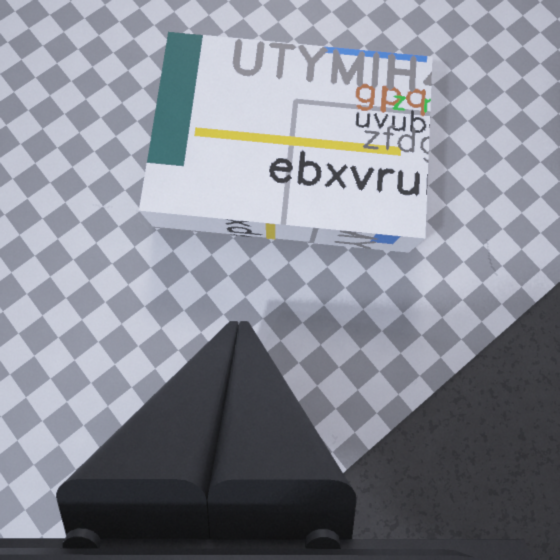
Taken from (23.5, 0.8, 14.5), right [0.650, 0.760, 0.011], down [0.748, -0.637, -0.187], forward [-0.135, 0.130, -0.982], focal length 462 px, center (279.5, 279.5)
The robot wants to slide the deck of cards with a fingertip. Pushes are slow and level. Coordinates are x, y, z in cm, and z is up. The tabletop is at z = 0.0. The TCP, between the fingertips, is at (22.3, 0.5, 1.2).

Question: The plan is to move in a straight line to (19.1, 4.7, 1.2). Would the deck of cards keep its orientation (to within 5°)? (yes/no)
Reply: yes
